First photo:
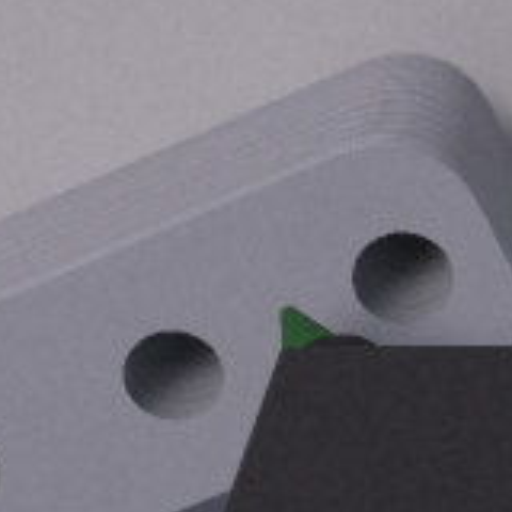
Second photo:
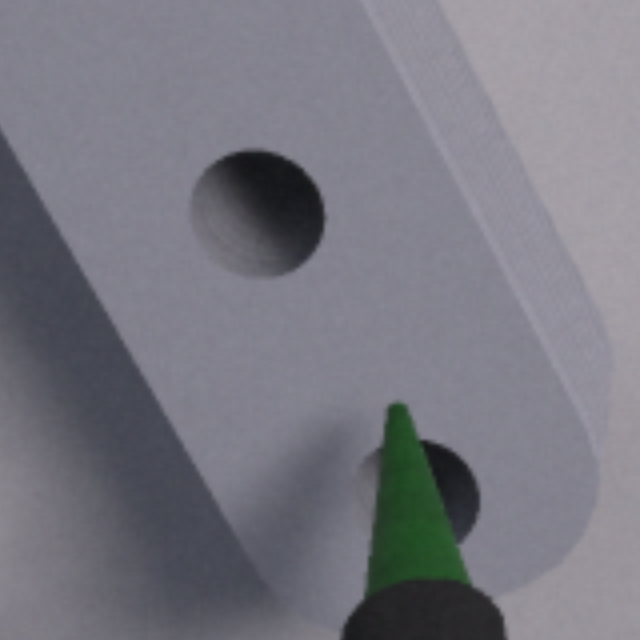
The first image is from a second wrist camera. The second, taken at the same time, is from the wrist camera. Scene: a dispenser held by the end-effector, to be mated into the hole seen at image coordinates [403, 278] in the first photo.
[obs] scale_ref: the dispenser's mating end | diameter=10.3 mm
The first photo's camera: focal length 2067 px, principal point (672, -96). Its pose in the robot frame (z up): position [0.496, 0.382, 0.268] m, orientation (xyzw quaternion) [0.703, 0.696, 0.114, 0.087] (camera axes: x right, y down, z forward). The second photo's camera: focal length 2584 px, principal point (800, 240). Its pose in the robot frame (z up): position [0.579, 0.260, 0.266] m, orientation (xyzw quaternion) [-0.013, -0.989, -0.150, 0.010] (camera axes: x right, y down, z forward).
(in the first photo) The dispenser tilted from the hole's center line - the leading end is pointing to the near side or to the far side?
Far side
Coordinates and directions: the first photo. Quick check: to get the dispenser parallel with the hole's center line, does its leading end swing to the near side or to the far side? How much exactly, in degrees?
Near side, 14°
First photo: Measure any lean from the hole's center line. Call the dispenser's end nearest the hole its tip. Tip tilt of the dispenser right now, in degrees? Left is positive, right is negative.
+14°
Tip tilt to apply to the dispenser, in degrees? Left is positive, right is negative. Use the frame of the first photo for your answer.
-14°
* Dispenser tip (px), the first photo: (288, 314)
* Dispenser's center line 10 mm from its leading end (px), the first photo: (302, 338)
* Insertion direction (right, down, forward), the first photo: [-0.04, -0.28, 0.96]
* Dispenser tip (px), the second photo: (397, 411)
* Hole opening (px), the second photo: (414, 499)
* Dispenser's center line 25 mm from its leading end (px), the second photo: (418, 593)
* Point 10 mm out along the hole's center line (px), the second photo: (402, 541)
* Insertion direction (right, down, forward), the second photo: [-0.02, -0.30, 0.95]
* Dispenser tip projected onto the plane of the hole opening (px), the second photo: (410, 375)
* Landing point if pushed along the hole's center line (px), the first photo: (299, 277)
